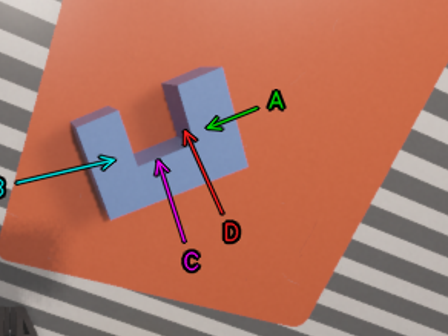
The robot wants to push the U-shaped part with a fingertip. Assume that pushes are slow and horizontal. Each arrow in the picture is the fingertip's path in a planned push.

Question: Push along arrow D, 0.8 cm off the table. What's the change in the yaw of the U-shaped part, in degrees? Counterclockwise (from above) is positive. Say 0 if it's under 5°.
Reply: 32

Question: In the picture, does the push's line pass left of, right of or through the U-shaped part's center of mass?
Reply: Right of it

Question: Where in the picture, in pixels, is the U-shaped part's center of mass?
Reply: (157, 149)

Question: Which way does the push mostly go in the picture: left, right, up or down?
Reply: up

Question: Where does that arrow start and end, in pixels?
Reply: From (222, 213) to (185, 131)
